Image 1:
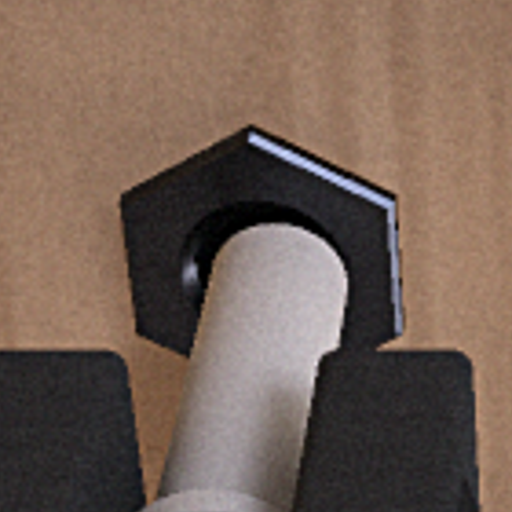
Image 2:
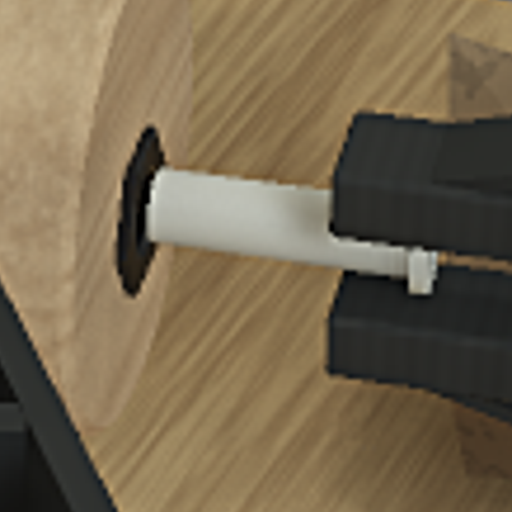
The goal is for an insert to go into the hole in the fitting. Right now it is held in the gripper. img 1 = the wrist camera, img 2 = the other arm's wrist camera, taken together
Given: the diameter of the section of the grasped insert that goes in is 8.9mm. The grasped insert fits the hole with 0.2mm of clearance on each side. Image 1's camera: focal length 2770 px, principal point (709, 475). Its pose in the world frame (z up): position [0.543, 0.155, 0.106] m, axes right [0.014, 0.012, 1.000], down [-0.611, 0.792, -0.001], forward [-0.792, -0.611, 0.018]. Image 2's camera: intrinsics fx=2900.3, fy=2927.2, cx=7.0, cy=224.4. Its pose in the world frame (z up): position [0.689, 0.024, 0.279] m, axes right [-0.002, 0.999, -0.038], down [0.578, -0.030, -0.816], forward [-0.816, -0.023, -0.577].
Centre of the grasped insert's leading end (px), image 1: (279, 282)
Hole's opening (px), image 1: (262, 272)
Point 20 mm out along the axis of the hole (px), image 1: (224, 447)
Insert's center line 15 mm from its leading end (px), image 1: (252, 411)
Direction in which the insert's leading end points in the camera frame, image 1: [-0.02, -0.59, 0.81]
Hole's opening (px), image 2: (147, 212)
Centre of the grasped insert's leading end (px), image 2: (156, 205)
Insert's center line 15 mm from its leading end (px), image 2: (280, 222)
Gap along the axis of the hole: 0.11 cm
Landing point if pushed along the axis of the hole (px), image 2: (147, 203)
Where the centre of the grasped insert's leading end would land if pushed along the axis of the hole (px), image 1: (281, 272)
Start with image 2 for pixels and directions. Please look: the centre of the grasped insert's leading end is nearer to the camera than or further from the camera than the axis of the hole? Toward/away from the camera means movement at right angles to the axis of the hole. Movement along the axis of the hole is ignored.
Nearer
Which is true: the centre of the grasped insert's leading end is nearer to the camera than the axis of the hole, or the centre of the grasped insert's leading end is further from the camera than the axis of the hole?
Nearer
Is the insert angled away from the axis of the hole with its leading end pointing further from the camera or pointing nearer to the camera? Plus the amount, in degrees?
0°
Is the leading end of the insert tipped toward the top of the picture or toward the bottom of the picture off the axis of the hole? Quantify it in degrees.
0°
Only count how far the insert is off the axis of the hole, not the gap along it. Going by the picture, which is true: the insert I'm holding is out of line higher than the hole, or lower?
higher
